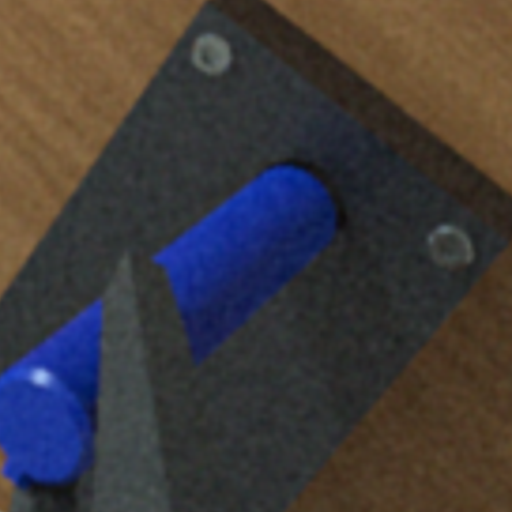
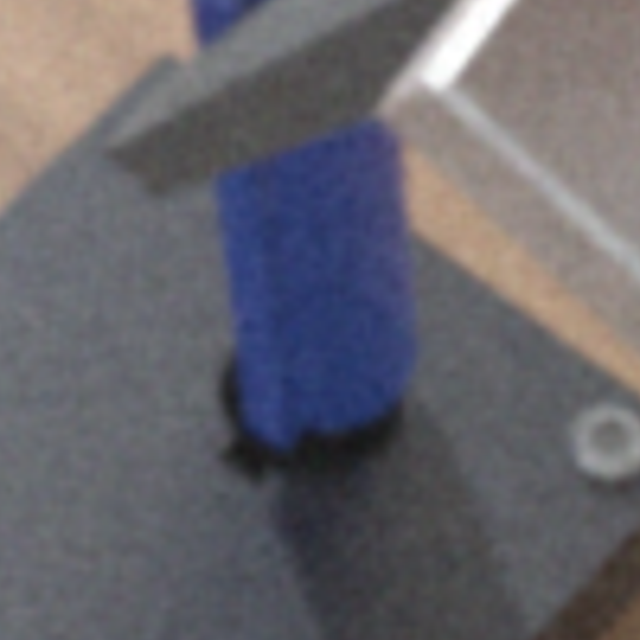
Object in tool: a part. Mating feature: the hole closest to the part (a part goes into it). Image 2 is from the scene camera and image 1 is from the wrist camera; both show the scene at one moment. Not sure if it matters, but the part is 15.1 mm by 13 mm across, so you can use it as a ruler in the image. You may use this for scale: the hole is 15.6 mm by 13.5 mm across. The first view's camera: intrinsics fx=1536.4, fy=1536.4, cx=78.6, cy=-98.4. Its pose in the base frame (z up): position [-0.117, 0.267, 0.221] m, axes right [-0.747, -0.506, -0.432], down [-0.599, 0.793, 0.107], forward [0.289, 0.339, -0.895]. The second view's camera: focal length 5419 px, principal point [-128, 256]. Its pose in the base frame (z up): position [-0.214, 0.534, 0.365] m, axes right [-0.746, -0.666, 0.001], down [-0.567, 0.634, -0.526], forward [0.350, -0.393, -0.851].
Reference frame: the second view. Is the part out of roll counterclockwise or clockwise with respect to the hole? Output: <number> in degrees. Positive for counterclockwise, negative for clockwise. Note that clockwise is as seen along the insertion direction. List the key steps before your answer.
Across its tip, its midline runs from [266, 319] to [394, 388]
Matched to the hole, that would run from [272, 313] to [388, 395]
So it's rolled about 7° counterclockwise
=> 7
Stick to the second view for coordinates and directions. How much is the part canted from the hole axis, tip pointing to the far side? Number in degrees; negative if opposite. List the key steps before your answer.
If it were straight, the part would be seen about 31° from end-on
It's seen about 27° from end-on
Its tail end leans 31 - 27 = 4° to the near side, so its tip points to the far side
=> 4
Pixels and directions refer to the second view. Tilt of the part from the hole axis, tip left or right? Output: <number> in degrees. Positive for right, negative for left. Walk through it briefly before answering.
Tip at [330, 354]
30 mm back along its center line: [309, 160]
If it were straight, that would be at [361, 133]
The difference has a component of 47.4 px left
At about 14.5 px/mm, that's 47.4 / 14.5 = 3.3 mm
Its tail end leans asin(3.3 / 30) = 6° that way, so its tip points right
=> 6
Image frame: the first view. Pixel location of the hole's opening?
[297, 208]
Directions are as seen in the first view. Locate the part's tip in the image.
[294, 209]
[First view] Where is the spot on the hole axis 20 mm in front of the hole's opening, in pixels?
[250, 252]
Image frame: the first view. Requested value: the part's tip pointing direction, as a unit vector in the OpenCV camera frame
[0.53, -0.18, 0.83]
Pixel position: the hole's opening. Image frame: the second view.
[314, 391]
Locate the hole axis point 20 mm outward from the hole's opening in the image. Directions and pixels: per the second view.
[334, 250]
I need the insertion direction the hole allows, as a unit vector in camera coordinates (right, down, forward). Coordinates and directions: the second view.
[0.00, 0.53, 0.85]
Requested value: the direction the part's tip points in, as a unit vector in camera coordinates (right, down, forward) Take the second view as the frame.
[0.12, 0.46, 0.88]
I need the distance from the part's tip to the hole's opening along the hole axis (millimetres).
3.9
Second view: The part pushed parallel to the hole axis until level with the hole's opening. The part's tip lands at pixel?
[326, 380]
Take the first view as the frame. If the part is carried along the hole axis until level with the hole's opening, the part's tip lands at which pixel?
[302, 202]
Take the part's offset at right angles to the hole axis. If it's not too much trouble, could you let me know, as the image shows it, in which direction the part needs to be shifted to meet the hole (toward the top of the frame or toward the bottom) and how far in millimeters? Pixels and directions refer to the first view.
Toward the bottom of the frame, 1.1 mm
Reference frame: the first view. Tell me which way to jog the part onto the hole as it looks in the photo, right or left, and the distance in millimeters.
Left, 0.8 millimeters
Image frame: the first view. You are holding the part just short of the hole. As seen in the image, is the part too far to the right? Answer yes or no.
Yes
